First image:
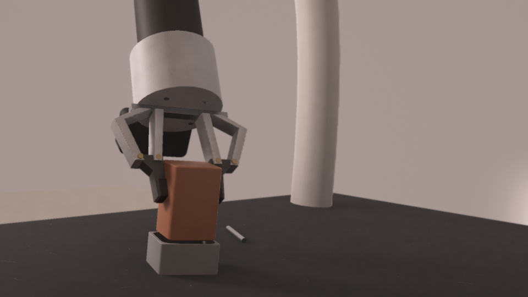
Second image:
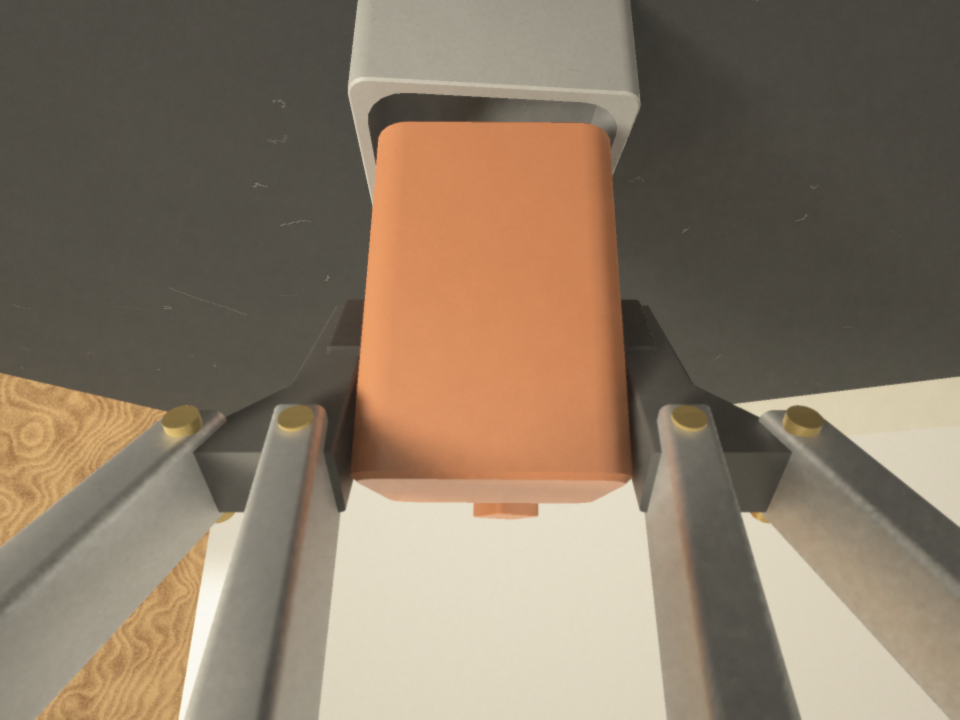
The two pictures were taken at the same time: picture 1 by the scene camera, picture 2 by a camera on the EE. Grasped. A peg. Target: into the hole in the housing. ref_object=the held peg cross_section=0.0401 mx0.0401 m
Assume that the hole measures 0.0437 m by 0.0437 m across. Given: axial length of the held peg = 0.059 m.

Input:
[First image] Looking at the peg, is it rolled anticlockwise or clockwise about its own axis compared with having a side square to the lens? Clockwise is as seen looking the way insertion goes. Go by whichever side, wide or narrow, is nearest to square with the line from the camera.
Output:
Anticlockwise
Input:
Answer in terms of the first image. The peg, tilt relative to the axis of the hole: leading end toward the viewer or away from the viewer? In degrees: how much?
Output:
Away, 1°
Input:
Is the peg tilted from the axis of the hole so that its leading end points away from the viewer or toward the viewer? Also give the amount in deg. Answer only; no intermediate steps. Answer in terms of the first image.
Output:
Away, 1°
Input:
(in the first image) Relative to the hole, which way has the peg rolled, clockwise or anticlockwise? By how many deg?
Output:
Anticlockwise, 4°
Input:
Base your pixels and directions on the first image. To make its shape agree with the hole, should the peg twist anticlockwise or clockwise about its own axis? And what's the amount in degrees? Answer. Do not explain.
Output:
Clockwise, 4°
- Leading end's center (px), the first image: (185, 235)
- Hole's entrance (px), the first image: (183, 237)
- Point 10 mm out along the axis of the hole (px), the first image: (184, 225)
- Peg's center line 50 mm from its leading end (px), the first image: (190, 174)
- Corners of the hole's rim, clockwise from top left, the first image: (151, 231), (201, 232), (217, 244), (163, 243)
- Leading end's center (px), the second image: (493, 189)
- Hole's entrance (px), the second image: (488, 180)
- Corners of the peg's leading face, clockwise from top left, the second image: (379, 121), (608, 122), (577, 239), (410, 238)
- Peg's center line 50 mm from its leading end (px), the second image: (491, 440)
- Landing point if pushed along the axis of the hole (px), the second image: (494, 181)
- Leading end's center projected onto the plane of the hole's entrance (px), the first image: (185, 237)
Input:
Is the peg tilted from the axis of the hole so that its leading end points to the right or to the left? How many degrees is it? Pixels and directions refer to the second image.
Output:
0°
